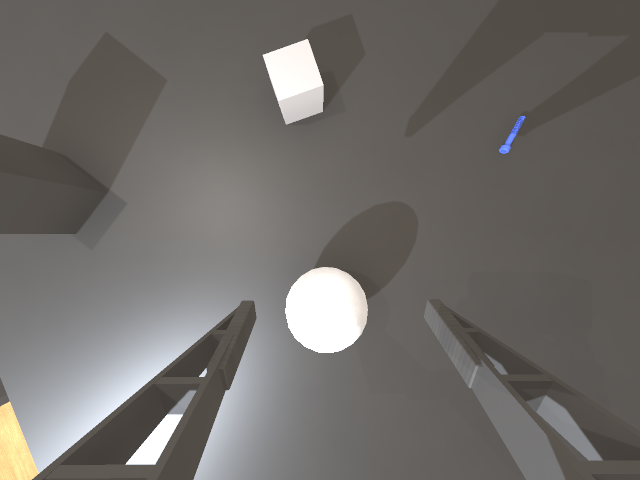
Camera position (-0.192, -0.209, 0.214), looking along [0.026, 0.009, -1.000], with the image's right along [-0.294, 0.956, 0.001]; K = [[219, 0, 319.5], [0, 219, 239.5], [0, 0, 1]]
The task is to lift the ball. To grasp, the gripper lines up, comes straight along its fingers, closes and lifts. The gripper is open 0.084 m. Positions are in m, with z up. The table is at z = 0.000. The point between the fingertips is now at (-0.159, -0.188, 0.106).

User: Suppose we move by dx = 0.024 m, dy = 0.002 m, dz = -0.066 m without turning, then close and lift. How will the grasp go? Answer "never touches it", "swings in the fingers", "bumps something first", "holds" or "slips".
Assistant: holds

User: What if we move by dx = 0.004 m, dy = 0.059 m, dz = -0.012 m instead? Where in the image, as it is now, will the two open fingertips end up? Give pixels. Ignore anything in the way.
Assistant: (361, 339) and (512, 338)

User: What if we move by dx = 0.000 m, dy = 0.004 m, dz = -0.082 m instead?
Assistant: (288, 278) and (384, 277)

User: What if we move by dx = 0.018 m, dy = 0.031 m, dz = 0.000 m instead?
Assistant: (304, 361) and (472, 360)

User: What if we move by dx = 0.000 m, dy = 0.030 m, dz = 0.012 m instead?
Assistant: (313, 338) and (502, 337)
